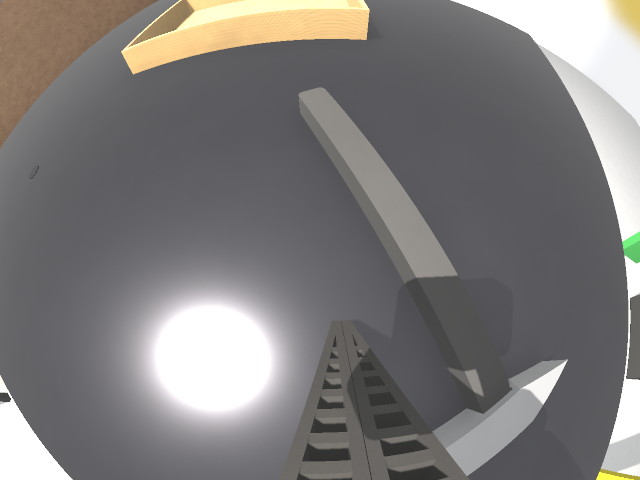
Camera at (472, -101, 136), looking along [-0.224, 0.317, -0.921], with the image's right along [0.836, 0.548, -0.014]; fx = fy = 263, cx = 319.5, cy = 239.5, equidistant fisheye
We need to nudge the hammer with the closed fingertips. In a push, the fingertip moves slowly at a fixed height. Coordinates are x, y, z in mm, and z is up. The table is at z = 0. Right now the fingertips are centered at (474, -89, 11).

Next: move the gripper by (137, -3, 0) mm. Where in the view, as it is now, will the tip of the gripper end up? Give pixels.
(531, 431)

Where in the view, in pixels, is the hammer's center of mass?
(484, 393)

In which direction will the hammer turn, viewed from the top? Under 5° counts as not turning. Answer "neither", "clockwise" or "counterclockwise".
counterclockwise

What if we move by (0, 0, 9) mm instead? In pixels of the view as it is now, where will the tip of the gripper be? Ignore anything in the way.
(342, 324)
